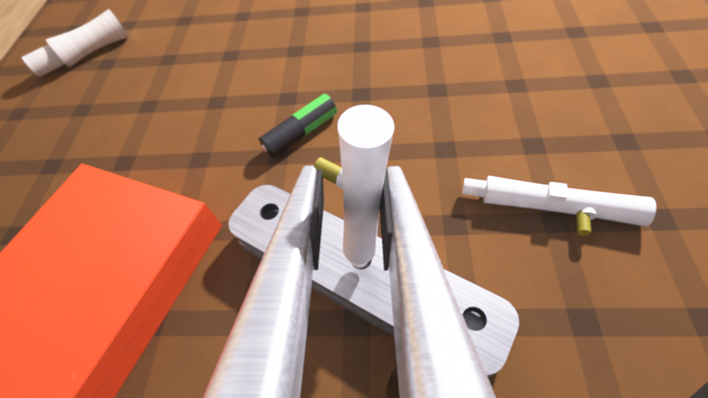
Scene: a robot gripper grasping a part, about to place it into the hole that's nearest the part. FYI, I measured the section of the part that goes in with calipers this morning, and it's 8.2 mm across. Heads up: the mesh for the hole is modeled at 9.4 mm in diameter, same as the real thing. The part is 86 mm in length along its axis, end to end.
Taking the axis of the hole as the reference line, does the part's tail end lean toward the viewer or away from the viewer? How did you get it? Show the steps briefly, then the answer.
If it were straight, the part would be seen about 24° from end-on
It's seen about 22° from end-on
Its tail end leans 24 - 22 = 2° toward the viewer, so its tip points away from the viewer
=> Toward

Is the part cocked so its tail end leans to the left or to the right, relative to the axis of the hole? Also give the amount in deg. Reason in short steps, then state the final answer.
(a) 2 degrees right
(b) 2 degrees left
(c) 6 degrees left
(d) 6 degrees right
Tip at (358,259)
50 mm back along its center line: (361,199)
If it were straight, that would be at (345,197)
The difference has a component of 15.2 px to the right
At about 3.07 px/mm, that's 15.2 / 3.07 = 5.0 mm
Its tail end leans asin(5.0 / 50) = 6° that way, so its tip points to the left
=> d

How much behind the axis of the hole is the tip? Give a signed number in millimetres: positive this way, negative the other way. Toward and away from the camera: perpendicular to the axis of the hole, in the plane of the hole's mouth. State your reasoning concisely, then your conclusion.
Tip at (358,259), hole at (361,259)
Gap along the axis ≈ 5.7 mm
Pushed straight in, it lands at (359,264)
Its miss has a component of 4.5 px toward the viewer
Scale that way ≈ 2.07 px/mm
Offset = 4.5 / 2.07 = 2.2 mm
=> -2.2

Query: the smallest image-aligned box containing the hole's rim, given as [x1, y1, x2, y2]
[350, 249, 371, 269]

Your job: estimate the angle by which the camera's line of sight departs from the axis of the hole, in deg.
24

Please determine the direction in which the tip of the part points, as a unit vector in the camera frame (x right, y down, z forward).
[-0.01, 0.52, 0.86]

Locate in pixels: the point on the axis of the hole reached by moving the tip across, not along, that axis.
(360,254)
